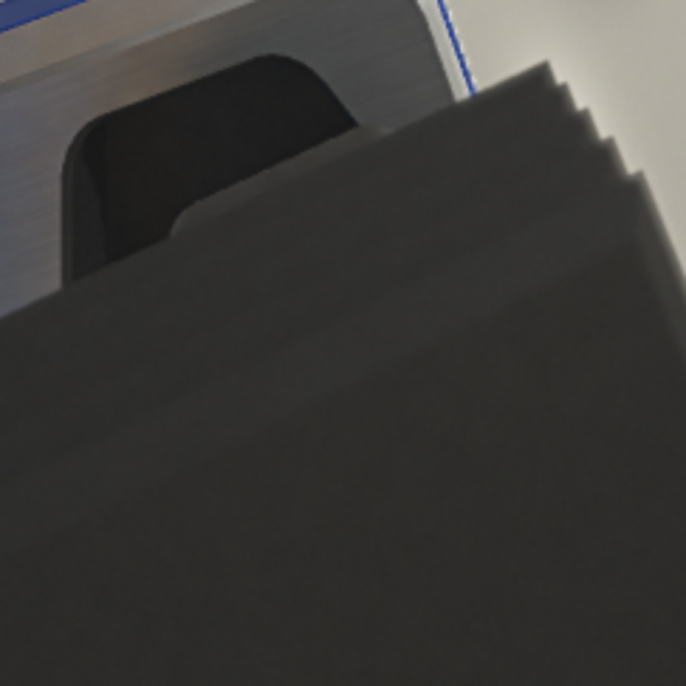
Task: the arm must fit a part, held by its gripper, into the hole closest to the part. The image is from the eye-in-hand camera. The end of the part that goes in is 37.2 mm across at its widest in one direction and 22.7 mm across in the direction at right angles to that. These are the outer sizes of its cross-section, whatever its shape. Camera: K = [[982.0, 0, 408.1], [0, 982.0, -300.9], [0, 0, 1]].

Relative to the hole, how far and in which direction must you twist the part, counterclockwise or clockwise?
Twist it 2.5° clockwise.

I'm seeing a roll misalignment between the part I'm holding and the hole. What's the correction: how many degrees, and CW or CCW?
2.5° CW

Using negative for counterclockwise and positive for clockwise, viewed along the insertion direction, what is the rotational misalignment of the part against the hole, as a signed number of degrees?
-2.5°

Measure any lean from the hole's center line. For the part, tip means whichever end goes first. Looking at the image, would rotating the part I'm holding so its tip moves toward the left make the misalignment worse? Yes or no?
Yes

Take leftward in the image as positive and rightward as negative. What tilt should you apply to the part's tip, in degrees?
-5.1°

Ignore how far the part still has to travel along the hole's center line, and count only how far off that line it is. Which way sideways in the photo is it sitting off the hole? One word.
right

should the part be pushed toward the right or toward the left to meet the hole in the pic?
toward the left

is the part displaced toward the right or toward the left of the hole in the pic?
toward the right
